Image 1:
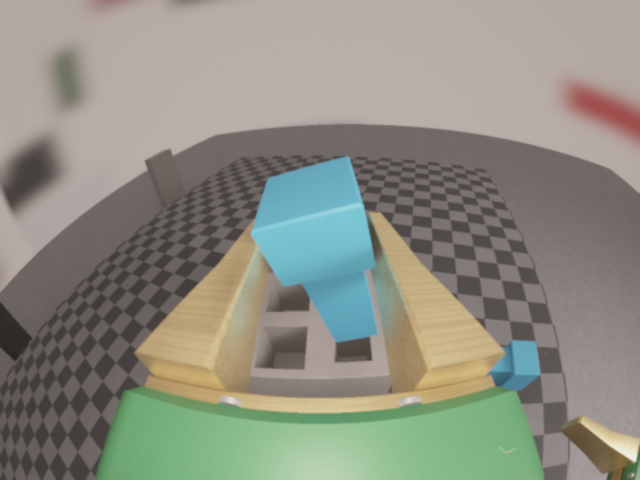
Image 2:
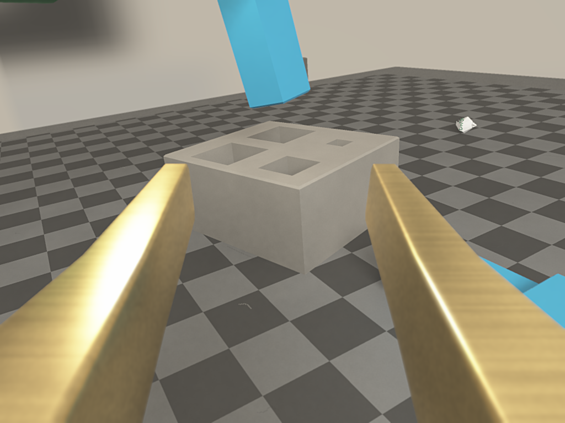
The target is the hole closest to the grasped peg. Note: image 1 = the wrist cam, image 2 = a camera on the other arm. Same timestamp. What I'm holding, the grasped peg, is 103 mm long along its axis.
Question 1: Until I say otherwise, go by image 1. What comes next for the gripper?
Tilt the grasped peg's upper end 10° right and 6° farther from the camera, pivoting on its lower end. Roll it 2° clockwise, as seen from its upper end. Move the grasped peg 1.8 mm left and 5.3 mm farther from the camera. Then push it straight in.

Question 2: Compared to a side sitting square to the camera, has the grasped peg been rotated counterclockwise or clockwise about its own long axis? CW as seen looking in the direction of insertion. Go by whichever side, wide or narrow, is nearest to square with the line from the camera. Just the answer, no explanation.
Clockwise

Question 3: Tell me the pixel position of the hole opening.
[352, 345]

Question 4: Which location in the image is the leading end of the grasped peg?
[354, 321]

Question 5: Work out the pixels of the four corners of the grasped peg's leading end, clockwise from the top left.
[335, 309], [370, 302], [376, 334], [337, 341]

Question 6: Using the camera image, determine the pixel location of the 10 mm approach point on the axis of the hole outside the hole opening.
[352, 339]

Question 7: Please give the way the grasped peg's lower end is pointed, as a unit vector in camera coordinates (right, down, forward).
[0.28, 0.71, 0.65]

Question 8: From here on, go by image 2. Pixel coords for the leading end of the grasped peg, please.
[280, 100]

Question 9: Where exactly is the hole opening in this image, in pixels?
[289, 165]

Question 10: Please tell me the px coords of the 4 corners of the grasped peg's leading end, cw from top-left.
[253, 108], [278, 97], [308, 91], [283, 103]

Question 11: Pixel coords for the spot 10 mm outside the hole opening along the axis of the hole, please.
[288, 150]

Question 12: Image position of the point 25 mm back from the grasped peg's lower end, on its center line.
[269, 58]

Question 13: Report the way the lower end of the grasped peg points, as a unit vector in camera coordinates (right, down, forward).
[0.27, 0.89, 0.36]

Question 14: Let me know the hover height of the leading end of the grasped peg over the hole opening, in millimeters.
43.5

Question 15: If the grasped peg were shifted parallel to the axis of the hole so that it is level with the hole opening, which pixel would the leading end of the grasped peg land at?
[285, 167]

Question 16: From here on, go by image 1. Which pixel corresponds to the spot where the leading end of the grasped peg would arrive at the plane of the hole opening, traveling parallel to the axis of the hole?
[354, 351]
